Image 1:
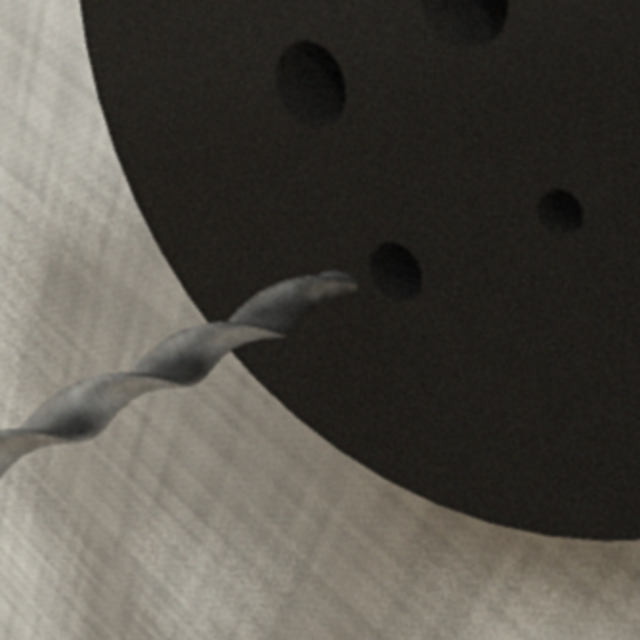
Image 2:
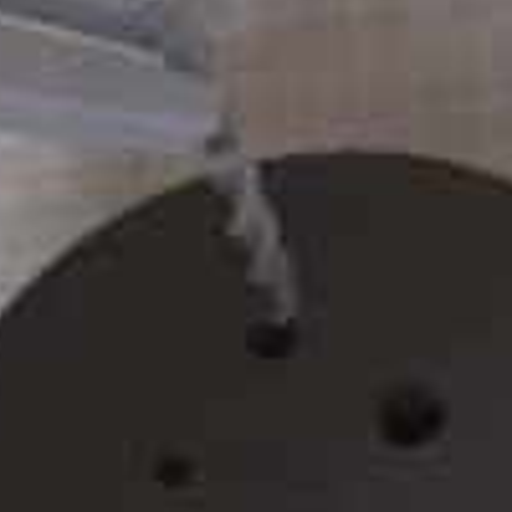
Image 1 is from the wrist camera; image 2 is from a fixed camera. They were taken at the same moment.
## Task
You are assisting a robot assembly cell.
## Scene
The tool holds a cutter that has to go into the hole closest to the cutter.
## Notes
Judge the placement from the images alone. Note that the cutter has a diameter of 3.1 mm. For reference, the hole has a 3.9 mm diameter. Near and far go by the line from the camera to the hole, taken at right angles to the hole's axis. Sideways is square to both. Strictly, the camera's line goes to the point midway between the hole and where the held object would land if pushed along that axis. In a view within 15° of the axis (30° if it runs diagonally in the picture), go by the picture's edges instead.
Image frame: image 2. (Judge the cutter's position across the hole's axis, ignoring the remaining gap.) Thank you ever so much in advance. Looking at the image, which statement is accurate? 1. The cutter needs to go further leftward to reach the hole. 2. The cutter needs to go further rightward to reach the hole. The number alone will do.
1
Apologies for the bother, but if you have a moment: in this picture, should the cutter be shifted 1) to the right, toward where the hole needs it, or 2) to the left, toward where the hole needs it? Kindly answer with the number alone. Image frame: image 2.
2
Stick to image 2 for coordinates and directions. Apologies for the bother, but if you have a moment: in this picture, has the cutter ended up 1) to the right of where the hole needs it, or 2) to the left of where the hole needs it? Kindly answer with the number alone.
1
